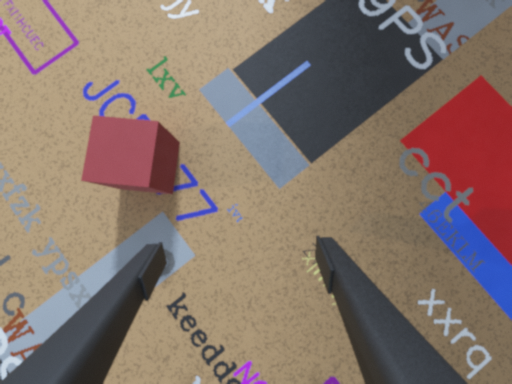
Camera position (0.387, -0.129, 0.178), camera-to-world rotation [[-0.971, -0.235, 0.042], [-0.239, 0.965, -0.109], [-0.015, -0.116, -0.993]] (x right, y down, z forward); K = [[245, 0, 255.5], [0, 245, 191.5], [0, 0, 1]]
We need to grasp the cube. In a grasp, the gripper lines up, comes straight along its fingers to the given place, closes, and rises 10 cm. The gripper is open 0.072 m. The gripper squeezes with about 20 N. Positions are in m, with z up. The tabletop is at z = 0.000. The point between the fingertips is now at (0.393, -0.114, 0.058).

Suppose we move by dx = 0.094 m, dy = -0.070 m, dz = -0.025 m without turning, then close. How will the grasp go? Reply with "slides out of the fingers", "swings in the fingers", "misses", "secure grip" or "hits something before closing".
misses
